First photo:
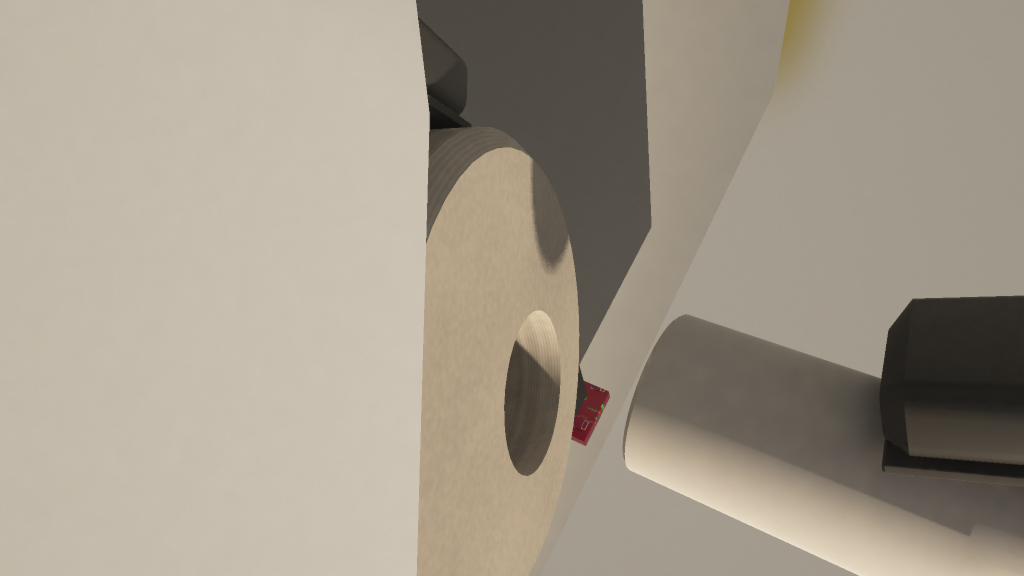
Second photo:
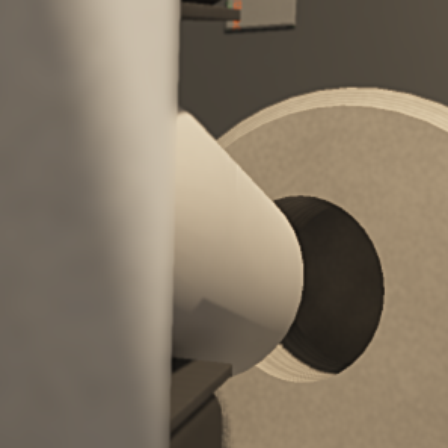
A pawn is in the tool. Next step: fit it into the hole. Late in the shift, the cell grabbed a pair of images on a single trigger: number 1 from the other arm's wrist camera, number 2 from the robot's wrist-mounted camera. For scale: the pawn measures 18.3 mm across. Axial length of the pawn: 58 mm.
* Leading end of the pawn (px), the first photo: (656, 390)
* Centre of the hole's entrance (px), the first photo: (535, 391)
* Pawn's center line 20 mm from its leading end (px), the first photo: (847, 465)
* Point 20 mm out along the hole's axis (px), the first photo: (719, 409)
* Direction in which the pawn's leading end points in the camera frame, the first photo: [-0.84, -0.30, 0.46]
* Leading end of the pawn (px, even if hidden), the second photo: (207, 277)
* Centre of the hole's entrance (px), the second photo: (298, 287)
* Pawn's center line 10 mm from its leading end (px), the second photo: (178, 261)
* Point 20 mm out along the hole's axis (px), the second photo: (204, 296)
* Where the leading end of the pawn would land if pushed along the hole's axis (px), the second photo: (267, 273)
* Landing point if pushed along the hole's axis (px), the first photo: (546, 380)

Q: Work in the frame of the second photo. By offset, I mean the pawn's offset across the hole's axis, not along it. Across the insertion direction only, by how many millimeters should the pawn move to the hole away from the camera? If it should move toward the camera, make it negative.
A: -3 mm

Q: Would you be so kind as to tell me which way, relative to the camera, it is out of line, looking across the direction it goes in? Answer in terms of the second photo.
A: Away from the camera

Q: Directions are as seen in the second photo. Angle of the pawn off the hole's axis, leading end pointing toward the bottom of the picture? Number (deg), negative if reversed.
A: 8

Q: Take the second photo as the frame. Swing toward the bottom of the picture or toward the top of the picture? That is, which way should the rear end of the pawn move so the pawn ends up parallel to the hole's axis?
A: Down

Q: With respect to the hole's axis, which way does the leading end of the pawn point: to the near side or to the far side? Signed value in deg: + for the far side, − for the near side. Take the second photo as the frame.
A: 15

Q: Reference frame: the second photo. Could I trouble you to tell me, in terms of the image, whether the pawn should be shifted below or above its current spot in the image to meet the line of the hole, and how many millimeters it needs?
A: Below, 2 mm

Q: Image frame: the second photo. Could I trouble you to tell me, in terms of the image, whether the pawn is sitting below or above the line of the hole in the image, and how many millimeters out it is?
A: Above, 2 mm
